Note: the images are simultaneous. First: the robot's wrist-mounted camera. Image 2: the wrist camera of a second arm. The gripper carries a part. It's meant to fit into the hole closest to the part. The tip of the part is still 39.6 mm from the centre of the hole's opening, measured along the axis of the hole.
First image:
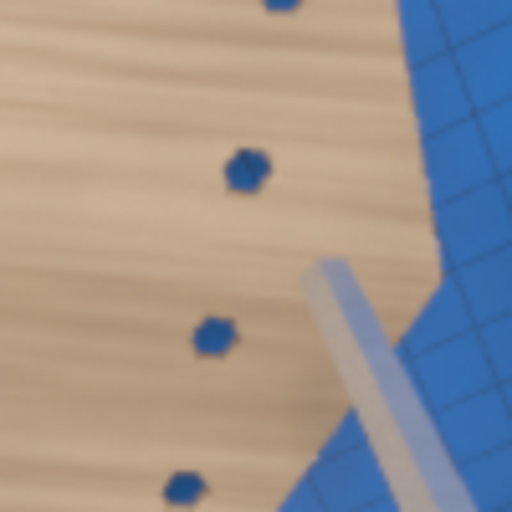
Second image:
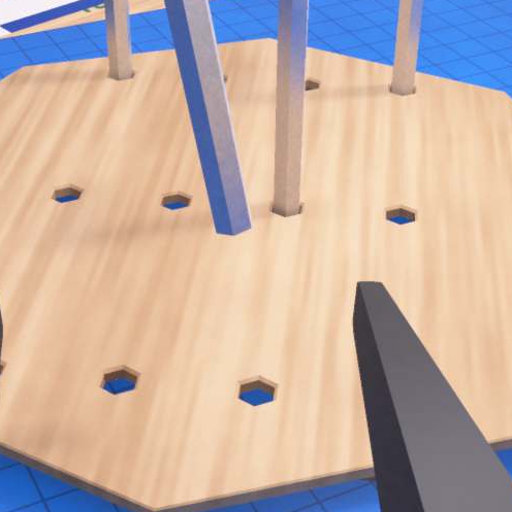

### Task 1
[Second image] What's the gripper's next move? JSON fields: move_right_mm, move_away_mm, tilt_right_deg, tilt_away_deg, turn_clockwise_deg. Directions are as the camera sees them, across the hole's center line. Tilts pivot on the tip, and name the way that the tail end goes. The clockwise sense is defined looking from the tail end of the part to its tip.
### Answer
{"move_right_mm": 4.5, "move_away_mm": -0.4, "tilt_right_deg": 11, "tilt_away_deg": -4, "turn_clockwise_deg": 6}
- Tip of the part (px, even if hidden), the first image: [325, 278]
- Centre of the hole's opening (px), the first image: [250, 173]
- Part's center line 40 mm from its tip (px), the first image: [412, 458]
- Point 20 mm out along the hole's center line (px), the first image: [287, 206]
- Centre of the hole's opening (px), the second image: [256, 390]
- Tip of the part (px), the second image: [234, 227]
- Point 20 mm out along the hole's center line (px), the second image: [257, 313]
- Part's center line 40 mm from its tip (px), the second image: [189, 15]
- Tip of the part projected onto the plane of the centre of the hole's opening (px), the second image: [235, 389]
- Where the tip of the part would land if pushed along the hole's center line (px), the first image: [244, 199]

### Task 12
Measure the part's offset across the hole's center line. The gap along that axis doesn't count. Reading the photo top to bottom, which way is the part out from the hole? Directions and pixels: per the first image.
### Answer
Toward the bottom

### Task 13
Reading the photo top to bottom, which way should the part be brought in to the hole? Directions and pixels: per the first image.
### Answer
Toward the top

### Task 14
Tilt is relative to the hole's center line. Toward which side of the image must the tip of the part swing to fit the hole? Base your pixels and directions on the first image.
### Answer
Left

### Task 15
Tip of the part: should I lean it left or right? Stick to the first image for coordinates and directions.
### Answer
Left.
